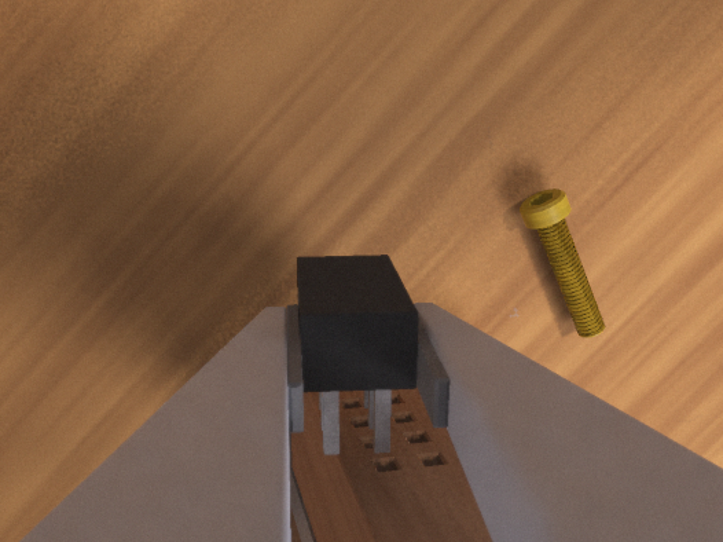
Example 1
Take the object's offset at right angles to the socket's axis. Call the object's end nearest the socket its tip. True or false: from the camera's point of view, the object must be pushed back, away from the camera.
True
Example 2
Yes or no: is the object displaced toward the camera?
Yes
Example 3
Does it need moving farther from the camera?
Yes.
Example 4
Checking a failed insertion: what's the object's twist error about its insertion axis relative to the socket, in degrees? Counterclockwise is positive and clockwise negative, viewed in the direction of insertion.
-9°
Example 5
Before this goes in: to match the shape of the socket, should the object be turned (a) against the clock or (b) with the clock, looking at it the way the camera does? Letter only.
a
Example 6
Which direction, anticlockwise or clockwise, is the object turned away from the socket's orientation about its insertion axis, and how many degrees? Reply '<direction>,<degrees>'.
clockwise,9
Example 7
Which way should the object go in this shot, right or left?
It should go right.
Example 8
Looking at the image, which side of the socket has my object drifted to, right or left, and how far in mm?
Left, 6.9 mm
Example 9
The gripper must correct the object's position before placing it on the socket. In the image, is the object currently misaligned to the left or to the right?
To the left
